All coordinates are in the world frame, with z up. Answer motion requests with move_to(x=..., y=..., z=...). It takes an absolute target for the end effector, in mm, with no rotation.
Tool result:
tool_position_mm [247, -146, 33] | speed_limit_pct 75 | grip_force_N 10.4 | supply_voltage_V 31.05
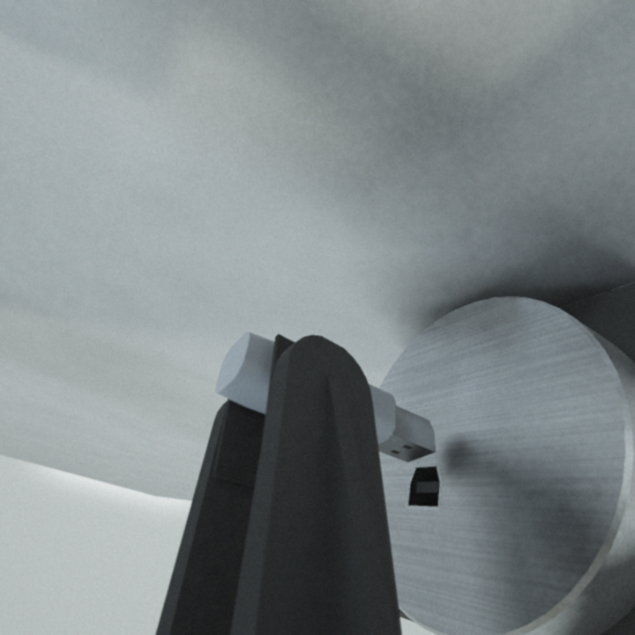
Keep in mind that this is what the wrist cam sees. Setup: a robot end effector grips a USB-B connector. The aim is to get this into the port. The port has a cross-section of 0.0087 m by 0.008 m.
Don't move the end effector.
move_to(x=247, y=-146, z=33)
